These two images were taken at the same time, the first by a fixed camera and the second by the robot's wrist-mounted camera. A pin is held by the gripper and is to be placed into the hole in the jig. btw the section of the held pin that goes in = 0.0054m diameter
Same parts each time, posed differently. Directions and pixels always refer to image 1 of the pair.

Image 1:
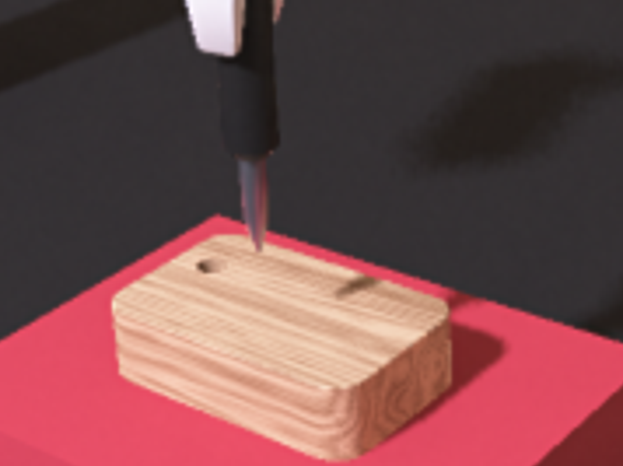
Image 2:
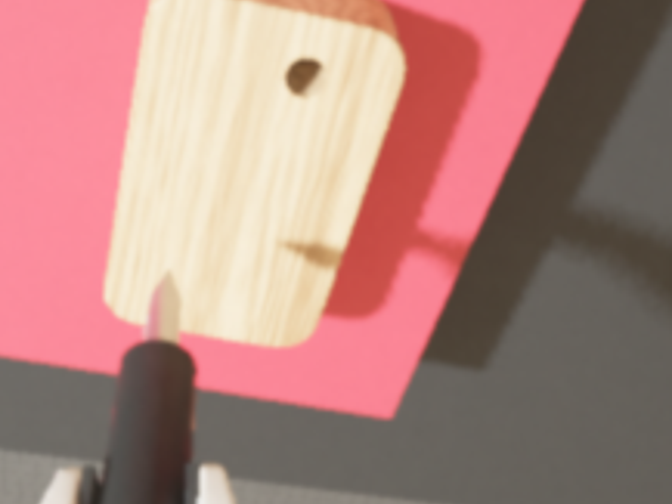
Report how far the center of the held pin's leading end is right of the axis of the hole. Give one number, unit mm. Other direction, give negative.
10.2
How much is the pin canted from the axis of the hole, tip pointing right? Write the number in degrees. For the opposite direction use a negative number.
0.0
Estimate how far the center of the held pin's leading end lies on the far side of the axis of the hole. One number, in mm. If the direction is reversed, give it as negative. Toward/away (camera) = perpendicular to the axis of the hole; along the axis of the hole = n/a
-31.7
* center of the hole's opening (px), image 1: (212, 265)

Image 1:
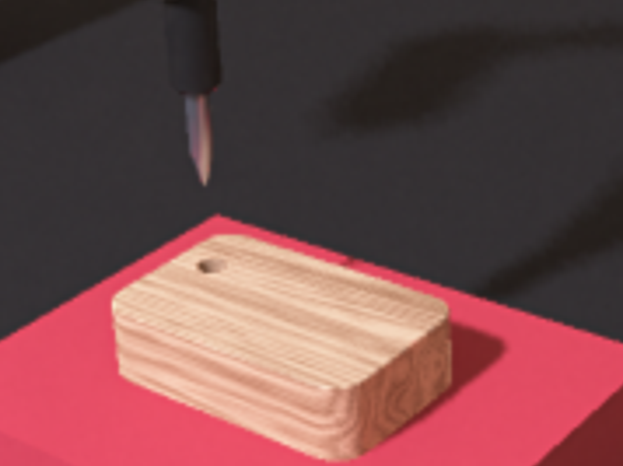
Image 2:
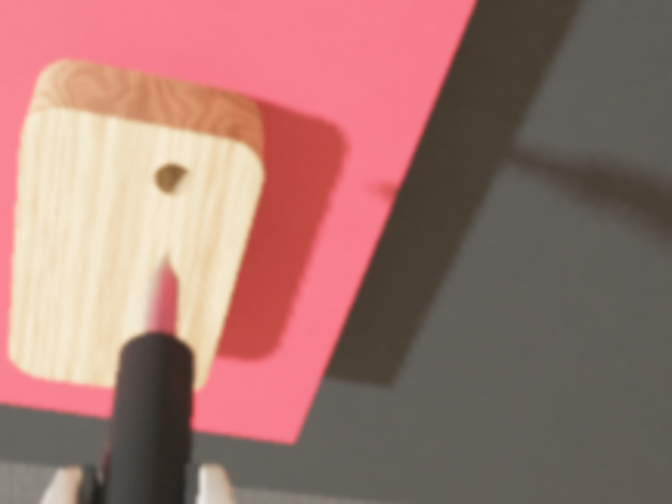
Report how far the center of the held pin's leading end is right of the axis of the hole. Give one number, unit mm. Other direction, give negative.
0.0
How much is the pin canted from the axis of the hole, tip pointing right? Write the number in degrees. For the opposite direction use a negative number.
0.0
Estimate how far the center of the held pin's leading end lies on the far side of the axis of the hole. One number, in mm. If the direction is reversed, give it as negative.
0.0
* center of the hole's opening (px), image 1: (212, 265)
